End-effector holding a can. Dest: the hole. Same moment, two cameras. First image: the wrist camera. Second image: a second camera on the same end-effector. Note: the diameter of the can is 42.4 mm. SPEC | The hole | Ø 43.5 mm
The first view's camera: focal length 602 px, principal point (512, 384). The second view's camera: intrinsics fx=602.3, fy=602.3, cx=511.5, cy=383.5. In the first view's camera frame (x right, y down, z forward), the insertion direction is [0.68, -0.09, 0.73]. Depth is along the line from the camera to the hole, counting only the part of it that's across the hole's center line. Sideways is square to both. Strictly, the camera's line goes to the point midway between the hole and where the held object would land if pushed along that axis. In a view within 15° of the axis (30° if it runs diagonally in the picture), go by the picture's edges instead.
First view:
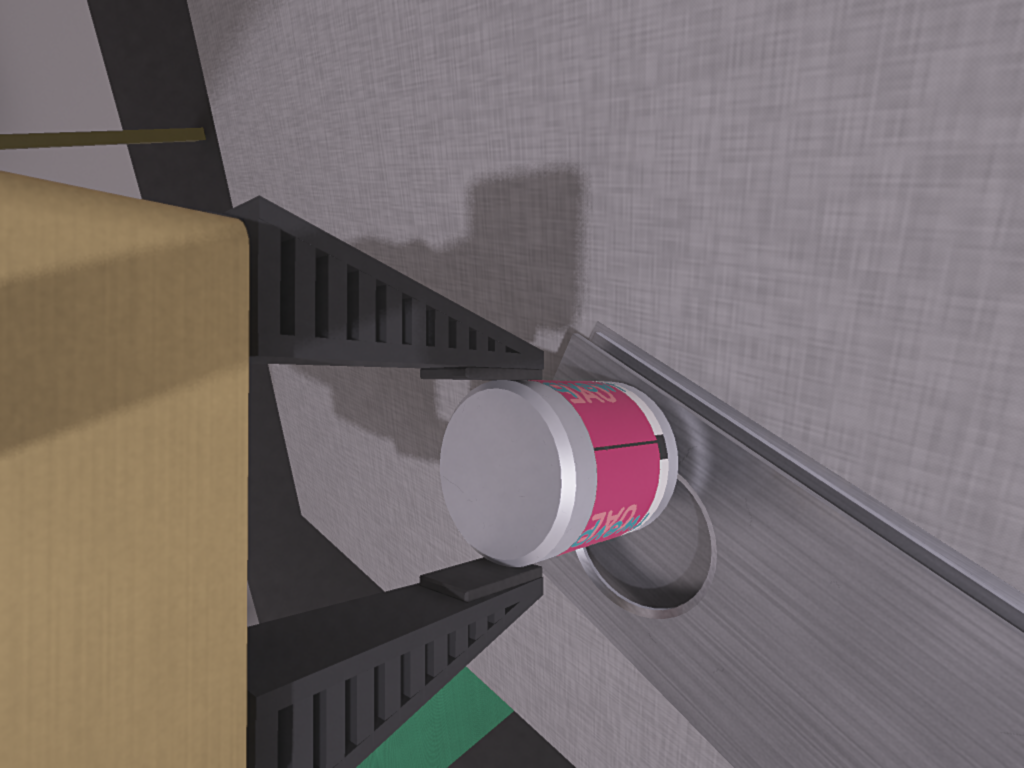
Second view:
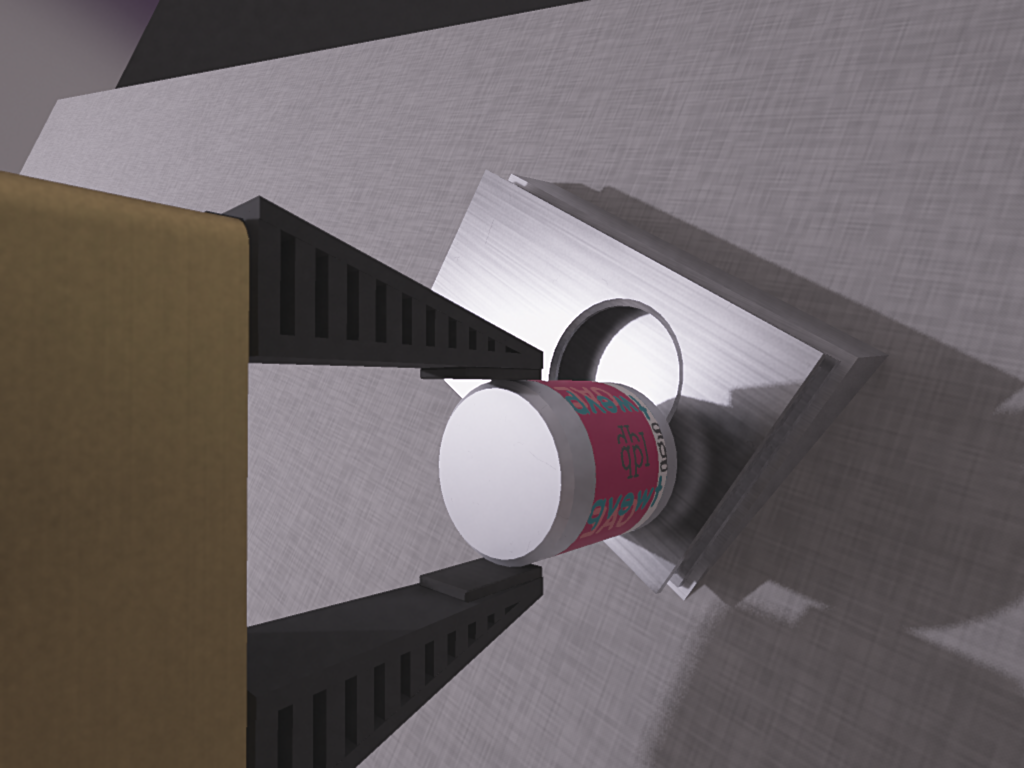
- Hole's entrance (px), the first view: (636, 535)
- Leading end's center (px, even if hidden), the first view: (612, 456)
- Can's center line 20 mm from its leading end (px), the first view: (569, 462)
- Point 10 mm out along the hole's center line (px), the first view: (617, 545)
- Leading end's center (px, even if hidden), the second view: (612, 456)
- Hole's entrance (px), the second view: (609, 377)
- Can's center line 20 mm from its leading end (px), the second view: (569, 462)
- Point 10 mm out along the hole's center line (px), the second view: (589, 373)
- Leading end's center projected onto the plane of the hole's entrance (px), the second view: (618, 456)
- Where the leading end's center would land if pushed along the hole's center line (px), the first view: (619, 454)

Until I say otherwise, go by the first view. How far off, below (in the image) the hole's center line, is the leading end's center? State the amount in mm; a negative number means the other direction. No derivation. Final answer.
-22.7

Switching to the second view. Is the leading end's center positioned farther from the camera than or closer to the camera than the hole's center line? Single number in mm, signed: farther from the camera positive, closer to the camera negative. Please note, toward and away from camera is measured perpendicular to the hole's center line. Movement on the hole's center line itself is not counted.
-5.9
